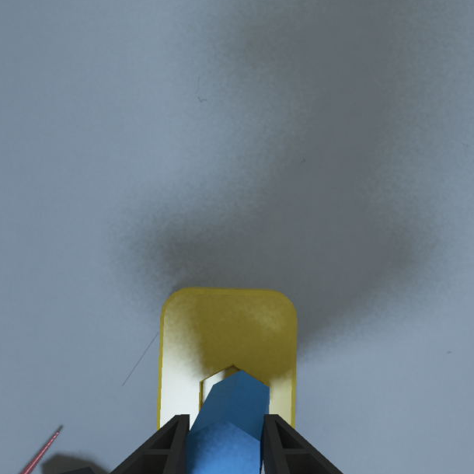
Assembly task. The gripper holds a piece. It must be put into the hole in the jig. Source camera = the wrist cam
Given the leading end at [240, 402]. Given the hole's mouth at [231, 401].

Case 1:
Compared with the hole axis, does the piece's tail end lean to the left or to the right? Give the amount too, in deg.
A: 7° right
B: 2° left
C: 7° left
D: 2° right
C
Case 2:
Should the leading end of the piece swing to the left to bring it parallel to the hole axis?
Yes
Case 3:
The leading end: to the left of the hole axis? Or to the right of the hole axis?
Right
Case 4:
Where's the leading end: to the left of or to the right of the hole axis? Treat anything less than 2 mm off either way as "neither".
Right
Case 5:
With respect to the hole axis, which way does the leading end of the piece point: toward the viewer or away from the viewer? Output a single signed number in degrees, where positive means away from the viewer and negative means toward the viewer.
-4
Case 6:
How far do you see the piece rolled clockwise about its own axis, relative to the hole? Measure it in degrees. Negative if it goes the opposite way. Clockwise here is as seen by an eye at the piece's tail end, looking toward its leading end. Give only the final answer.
-1
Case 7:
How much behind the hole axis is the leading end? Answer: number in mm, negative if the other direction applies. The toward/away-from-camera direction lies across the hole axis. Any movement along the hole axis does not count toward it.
-3.1
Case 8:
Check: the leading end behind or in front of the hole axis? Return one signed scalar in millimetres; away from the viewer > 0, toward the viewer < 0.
-3.1
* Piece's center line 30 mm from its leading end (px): [227, 444]
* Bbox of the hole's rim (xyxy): [200, 367, 263, 436]
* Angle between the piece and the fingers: 9°
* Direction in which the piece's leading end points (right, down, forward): [0.12, -0.02, 0.99]
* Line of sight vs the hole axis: 18°
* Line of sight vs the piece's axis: 23°
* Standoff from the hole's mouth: 10.1 mm
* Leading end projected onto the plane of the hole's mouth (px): [241, 393]
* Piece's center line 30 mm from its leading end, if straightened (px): [240, 436]
